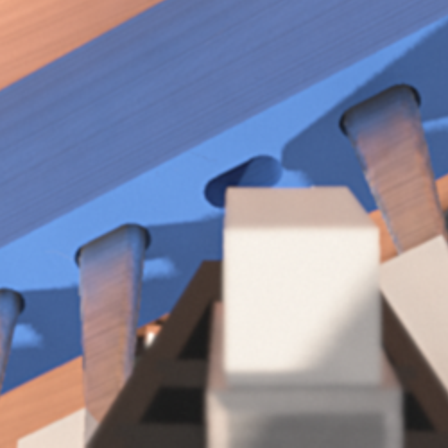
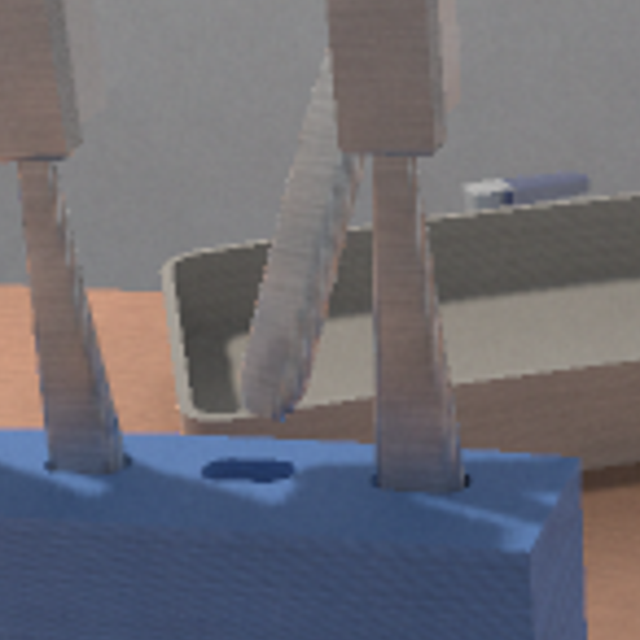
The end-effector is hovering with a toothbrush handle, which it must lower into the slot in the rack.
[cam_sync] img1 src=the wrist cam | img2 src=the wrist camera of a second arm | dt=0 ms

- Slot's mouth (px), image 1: [243, 182]
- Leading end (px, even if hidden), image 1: [265, 201]
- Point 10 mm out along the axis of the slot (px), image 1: [248, 223]
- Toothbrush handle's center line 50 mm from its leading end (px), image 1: [276, 266]
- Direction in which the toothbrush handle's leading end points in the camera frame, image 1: [0.02, 0.04, 1.00]
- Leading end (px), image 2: [264, 416]
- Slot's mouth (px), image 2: [248, 470]
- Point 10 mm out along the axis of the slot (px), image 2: [237, 396]
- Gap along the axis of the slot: 7.4 mm
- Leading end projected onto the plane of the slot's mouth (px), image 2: [272, 470]
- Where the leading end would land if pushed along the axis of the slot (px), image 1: [261, 171]
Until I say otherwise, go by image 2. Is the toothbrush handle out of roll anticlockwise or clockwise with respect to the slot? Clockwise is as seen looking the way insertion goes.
Clockwise
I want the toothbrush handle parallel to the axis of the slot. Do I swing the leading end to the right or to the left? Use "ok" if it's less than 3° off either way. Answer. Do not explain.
Right
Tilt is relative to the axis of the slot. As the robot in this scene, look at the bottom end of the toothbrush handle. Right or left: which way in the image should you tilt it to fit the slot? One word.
right
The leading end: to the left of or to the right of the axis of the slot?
Right
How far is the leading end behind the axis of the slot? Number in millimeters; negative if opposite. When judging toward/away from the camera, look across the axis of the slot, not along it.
-1.1
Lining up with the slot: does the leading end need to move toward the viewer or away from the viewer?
Away
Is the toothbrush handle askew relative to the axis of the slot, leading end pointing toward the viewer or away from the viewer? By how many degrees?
Toward, 20°
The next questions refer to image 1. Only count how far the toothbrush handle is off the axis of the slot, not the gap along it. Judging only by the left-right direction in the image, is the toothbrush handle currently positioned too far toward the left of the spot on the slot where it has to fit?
No
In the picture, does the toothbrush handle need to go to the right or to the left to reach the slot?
It needs to go to the left.
